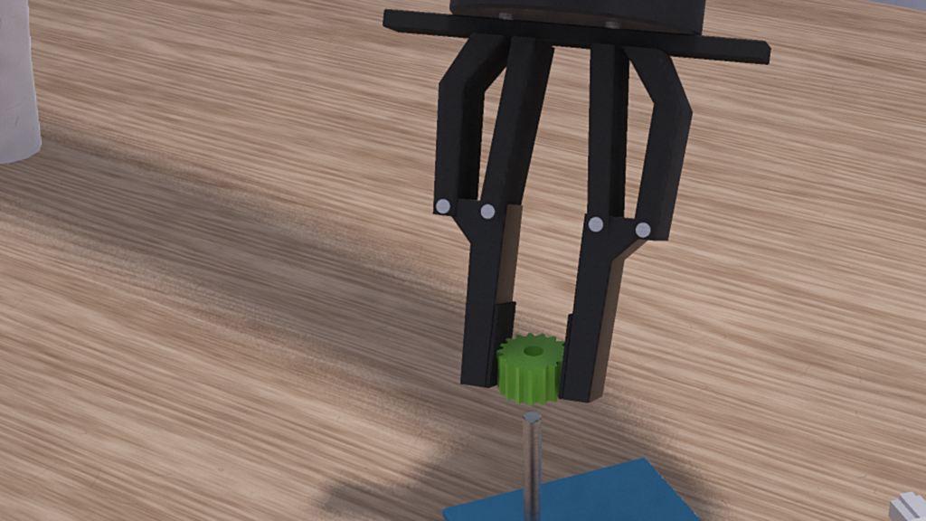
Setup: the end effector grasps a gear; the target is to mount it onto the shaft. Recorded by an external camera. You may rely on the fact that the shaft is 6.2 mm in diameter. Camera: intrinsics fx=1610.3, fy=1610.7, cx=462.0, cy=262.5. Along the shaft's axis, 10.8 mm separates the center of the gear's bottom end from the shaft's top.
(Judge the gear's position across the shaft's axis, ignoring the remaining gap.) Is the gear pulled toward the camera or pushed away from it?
pushed

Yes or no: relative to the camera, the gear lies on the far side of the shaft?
Yes

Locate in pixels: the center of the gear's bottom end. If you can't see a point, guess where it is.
(533, 386)

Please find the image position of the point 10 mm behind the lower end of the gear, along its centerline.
(533, 360)

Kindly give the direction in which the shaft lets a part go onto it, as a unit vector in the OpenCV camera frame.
[0.02, 0.89, 0.46]

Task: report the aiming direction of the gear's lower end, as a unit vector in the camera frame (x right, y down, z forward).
[0.02, 0.89, 0.46]

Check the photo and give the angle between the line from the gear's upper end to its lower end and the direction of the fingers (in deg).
26

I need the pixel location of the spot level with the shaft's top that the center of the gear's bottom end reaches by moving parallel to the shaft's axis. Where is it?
(533, 414)

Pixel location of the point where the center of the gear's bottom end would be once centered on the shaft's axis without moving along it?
(532, 388)
